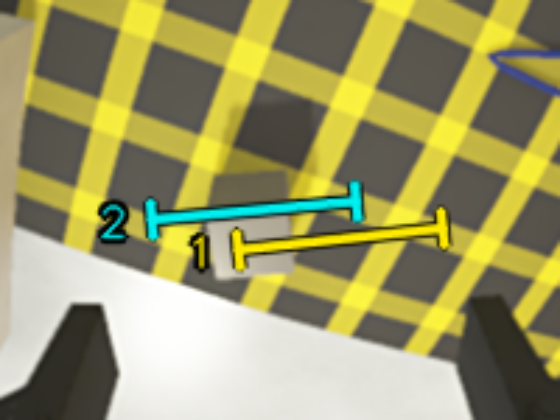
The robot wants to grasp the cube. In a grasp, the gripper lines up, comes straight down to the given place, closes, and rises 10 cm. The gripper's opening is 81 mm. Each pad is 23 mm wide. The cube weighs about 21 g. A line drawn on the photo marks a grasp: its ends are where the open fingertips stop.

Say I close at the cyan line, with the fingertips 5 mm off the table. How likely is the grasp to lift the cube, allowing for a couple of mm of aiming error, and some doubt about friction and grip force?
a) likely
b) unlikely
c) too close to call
a
